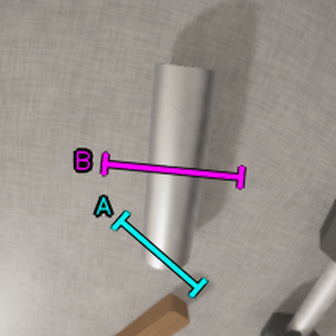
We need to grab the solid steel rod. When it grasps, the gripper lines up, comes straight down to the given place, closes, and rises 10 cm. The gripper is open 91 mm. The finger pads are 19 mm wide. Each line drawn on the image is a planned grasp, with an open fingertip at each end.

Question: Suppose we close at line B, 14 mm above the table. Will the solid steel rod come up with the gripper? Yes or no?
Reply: Yes
